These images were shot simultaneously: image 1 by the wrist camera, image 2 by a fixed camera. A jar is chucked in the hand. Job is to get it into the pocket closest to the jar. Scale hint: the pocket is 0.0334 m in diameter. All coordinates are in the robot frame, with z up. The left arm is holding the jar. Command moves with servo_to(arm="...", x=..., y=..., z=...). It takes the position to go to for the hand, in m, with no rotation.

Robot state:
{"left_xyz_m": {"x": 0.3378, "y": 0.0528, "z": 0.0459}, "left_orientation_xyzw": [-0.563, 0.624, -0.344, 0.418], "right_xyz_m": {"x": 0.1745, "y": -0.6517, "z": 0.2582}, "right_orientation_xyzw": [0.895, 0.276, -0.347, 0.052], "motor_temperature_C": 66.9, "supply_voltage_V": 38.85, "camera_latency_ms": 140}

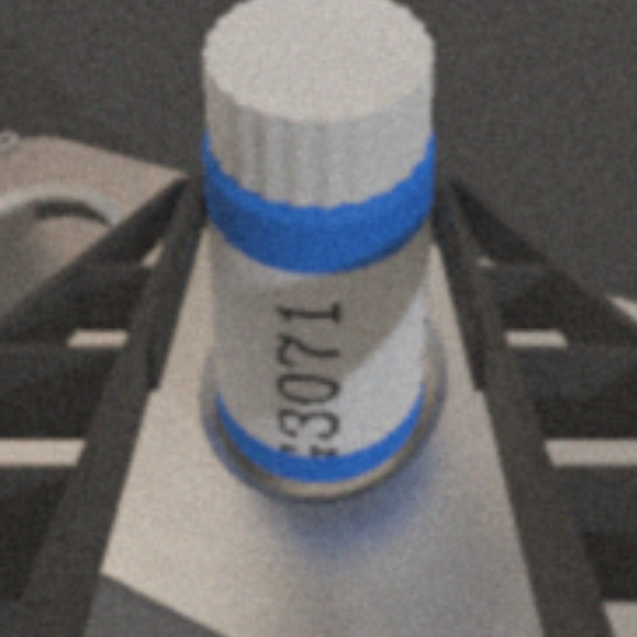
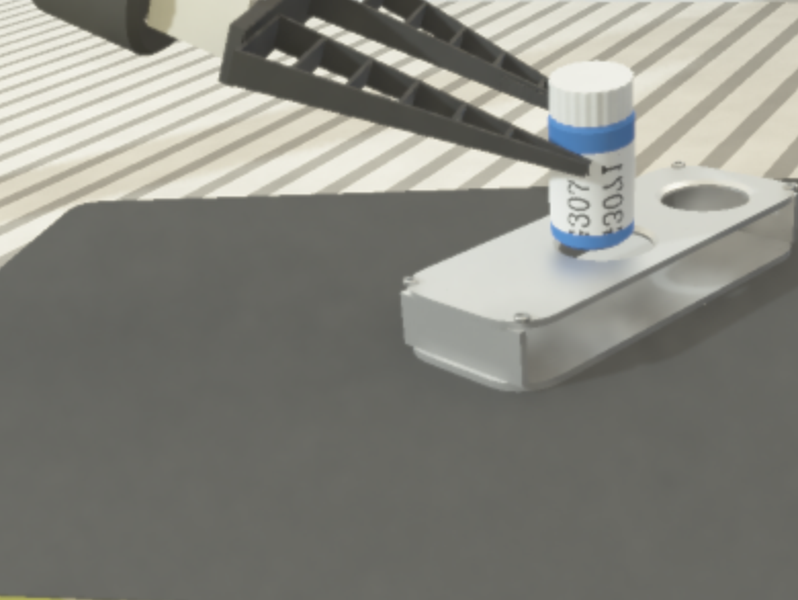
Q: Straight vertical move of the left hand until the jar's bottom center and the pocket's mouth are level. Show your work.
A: Now at {"x": 0.3378, "y": 0.0528, "z": 0.0459}
Move by {"x": 0.0000, "y": 0.0000, "z": -0.0028}
x: 0.3378 + 0.0000 = 0.3378
y: 0.0528 + 0.0000 = 0.0528
z: 0.0459 - 0.0028 = 0.0431
So: servo_to(arm="left", x=0.3378, y=0.0528, z=0.0431)
